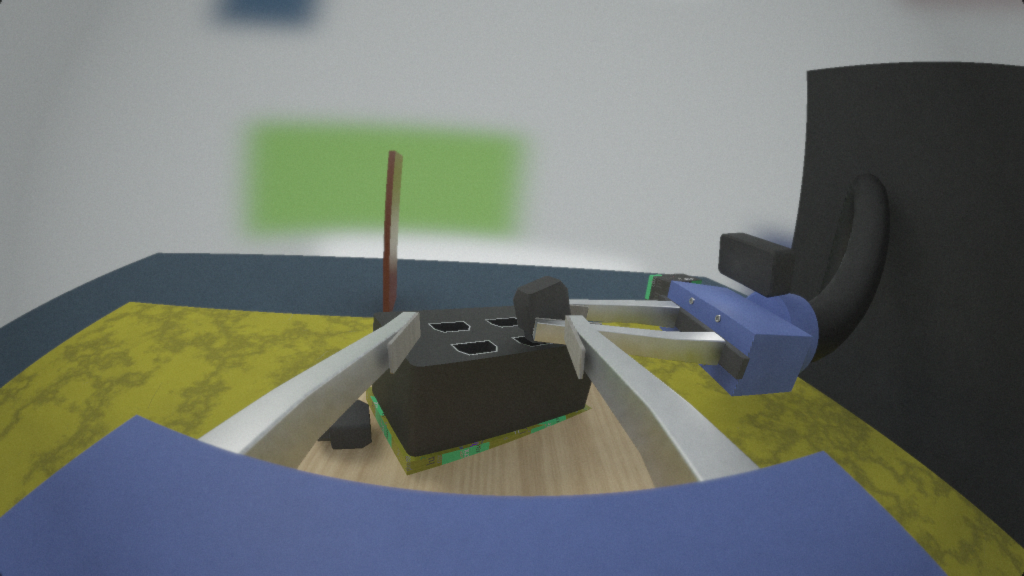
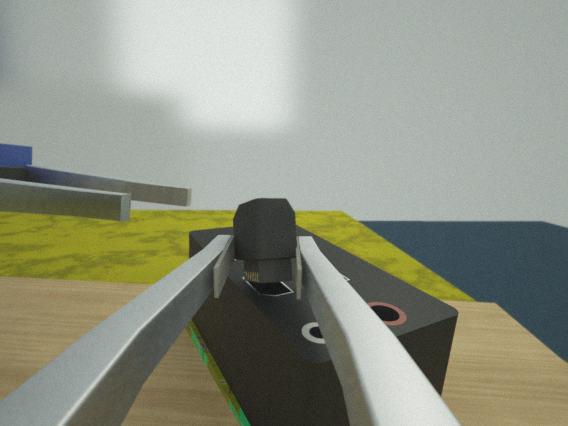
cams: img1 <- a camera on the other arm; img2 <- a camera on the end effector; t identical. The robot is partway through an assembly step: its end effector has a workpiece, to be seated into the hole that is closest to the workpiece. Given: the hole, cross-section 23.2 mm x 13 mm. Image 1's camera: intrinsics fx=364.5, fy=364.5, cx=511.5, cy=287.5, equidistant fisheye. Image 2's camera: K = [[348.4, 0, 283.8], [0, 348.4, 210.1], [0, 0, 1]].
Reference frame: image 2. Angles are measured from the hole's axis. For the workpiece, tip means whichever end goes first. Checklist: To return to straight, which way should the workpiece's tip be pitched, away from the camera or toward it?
The tip should be pitched 20° away from the camera.
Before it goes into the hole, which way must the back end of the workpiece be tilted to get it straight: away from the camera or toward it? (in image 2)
The back end must be tilted 20° toward the camera.
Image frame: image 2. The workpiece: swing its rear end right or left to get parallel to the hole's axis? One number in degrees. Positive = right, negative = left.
6
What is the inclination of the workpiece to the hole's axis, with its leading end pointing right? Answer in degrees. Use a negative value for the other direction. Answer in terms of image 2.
6
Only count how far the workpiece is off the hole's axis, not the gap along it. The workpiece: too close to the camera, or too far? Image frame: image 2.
Too close
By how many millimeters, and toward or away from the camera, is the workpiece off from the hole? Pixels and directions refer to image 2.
6.7 mm toward the camera.
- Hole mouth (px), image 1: [534, 340]
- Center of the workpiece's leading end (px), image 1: [546, 334]
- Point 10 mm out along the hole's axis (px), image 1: [537, 324]
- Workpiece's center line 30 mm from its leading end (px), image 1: [539, 289]
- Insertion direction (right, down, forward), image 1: [-0.16, 0.96, 0.24]
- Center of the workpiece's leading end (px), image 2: [265, 280]
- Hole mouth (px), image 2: [265, 282]
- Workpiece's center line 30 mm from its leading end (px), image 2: [262, 208]
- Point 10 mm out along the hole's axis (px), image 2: [266, 261]
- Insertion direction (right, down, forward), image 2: [-0.06, 0.97, 0.25]
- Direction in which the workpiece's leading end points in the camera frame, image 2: [0.06, 0.99, -0.10]
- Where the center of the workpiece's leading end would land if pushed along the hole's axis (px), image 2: [265, 290]
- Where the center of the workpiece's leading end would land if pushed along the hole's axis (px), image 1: [545, 341]
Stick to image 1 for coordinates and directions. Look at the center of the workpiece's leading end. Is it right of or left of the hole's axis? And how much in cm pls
Right, 0.64 cm
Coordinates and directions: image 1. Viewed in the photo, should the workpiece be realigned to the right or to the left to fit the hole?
Left
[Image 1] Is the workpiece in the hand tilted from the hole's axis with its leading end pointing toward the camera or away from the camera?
Away
